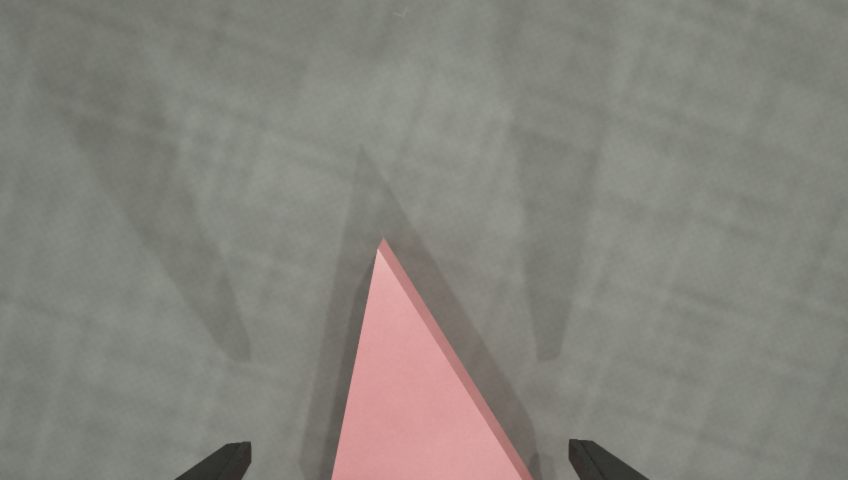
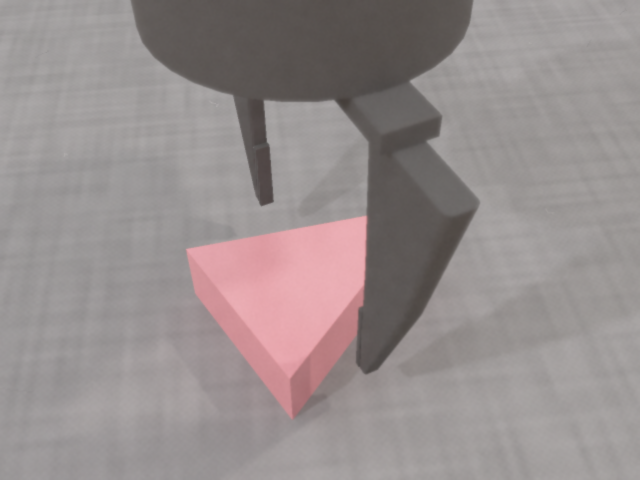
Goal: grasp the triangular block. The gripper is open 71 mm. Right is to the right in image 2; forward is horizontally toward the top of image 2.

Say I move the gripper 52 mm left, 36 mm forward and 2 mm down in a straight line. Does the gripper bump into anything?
Yes.
